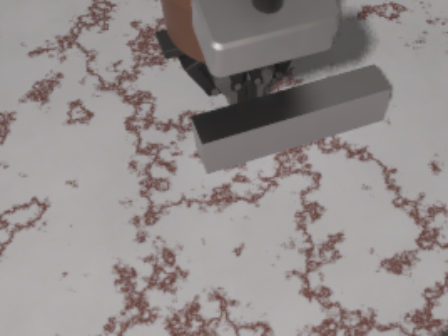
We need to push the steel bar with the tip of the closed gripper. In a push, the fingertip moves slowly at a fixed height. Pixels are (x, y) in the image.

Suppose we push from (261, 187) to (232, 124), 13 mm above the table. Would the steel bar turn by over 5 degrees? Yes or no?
Yes
